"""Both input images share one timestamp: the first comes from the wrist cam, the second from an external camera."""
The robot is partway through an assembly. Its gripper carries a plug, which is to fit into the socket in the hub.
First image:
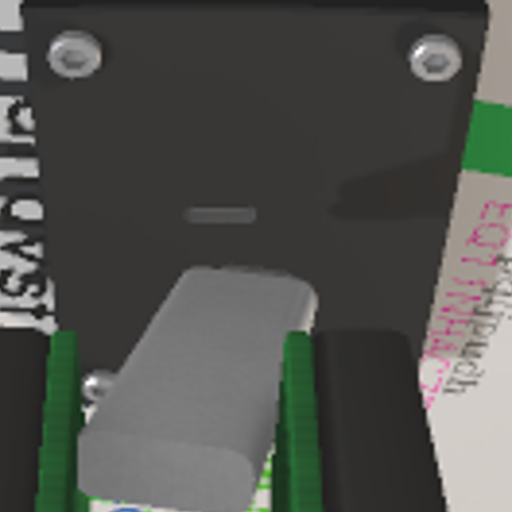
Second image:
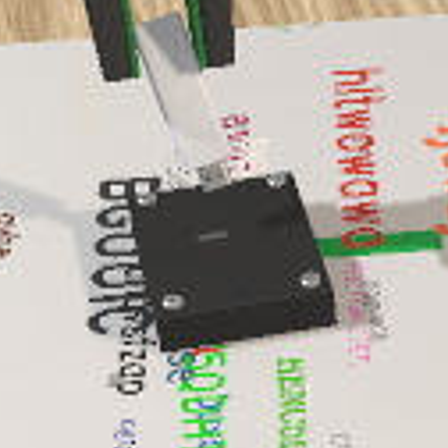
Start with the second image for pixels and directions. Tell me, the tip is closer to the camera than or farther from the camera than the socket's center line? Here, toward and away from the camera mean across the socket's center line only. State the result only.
farther
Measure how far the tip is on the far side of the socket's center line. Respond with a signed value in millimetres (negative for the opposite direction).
3.2
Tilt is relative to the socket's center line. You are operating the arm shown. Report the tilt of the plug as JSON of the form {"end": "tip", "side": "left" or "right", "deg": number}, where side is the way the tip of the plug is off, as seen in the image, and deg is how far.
{"end": "tip", "side": "right", "deg": 13}
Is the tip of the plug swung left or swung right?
It's swung right.
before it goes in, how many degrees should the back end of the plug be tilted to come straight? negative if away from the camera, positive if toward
+27°
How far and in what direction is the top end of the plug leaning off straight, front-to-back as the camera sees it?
27° away from the camera
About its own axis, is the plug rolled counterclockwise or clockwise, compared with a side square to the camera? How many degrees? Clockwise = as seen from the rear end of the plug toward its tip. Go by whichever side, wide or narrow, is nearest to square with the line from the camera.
Unclear from this view: somewhere between 17 deg clockwise and 39 deg counterclockwise. I'd look again from closer, or from another side.
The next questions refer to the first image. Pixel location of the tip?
[257, 277]
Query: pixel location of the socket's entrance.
[220, 214]
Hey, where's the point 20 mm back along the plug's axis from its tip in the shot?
[226, 341]
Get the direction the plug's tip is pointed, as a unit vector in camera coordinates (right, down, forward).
[0.22, -0.47, 0.86]
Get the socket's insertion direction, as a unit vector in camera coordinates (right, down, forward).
[0.01, -0.83, 0.55]
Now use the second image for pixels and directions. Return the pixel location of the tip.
[218, 187]
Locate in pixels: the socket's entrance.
[212, 236]
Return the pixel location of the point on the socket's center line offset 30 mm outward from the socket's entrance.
[199, 141]
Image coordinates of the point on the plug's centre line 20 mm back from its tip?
[192, 119]
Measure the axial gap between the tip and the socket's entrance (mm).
13.3
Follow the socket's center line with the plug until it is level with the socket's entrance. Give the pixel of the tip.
[224, 228]
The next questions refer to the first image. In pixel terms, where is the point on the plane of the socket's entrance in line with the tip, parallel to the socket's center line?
[253, 197]
